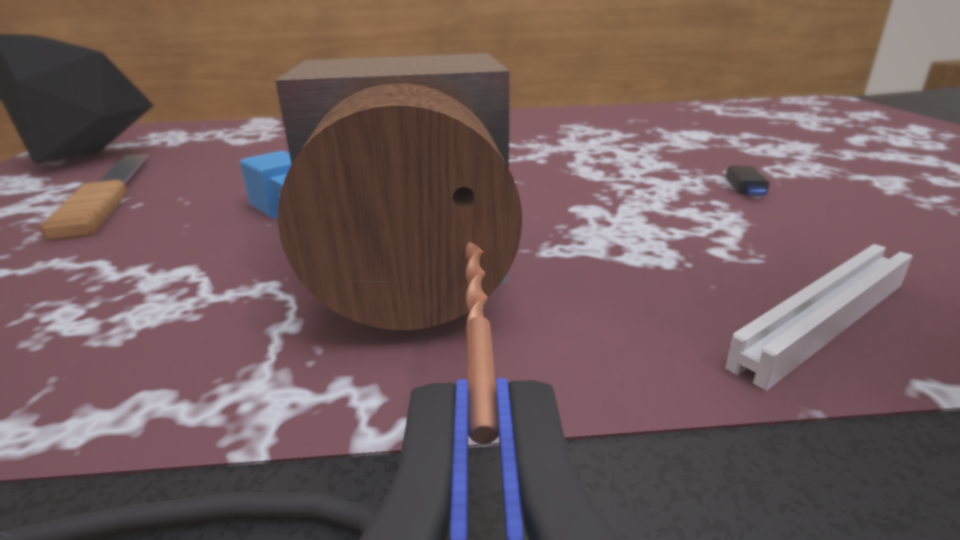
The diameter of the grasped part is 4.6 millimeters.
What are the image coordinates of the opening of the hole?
[463, 197]

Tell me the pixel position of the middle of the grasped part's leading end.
[474, 248]

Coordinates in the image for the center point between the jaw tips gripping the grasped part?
[482, 390]

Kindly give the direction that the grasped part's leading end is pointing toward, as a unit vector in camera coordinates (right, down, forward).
[-0.03, -0.45, 0.89]

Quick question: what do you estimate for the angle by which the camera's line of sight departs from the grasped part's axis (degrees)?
24 deg

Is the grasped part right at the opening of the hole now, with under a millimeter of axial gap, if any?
yes

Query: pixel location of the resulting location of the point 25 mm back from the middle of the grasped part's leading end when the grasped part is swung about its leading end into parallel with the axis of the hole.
[486, 298]

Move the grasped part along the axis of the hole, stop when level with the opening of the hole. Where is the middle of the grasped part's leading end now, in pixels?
[474, 247]

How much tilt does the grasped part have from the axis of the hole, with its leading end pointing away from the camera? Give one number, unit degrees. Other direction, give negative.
2

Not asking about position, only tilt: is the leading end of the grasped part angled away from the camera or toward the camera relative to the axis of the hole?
away

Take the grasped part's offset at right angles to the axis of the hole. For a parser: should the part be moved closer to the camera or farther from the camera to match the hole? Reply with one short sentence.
It should be moved closer to the camera.

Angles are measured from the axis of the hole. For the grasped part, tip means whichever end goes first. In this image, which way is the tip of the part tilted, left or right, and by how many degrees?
Right, 5 degrees

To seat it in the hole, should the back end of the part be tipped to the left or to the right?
right
